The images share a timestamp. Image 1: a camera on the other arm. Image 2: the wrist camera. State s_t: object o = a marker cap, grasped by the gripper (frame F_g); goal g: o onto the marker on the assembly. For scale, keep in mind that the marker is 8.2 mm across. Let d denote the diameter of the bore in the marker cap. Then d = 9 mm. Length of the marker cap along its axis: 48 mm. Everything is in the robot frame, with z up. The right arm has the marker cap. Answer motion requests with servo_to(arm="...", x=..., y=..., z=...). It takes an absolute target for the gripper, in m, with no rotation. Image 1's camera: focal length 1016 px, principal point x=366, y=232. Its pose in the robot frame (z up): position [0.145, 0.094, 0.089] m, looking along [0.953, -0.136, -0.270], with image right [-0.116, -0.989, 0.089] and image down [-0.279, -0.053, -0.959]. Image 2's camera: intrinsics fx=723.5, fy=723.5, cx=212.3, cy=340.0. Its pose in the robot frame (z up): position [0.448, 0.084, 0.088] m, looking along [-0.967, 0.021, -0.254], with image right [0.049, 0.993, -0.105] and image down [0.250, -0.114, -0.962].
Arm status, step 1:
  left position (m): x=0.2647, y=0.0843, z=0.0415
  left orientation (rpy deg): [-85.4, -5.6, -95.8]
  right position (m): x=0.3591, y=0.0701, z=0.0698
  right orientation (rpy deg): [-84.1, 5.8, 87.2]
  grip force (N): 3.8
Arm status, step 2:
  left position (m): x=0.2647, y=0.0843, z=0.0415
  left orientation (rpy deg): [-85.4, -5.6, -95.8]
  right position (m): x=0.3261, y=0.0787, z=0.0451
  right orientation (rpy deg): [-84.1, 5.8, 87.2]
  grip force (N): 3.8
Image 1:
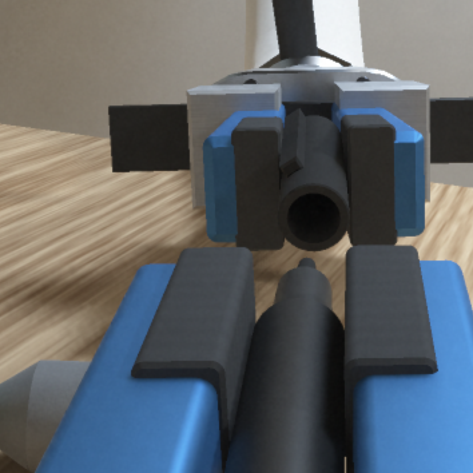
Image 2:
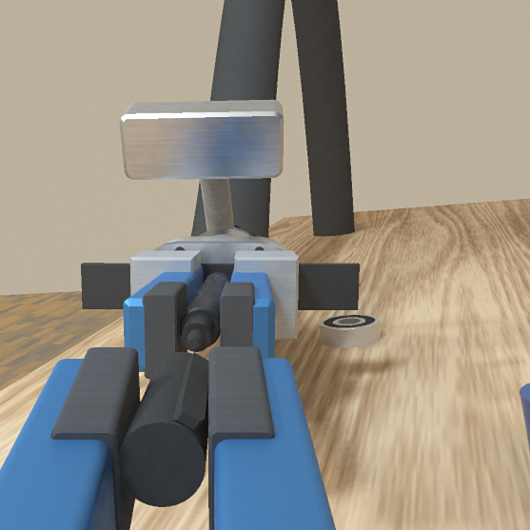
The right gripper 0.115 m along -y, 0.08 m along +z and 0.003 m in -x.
servo_to(arm="right", x=0.3231, y=-0.0363, z=0.1251)
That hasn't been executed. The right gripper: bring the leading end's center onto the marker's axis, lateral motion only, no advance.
servo_to(arm="right", x=0.3259, y=0.0790, z=0.0475)
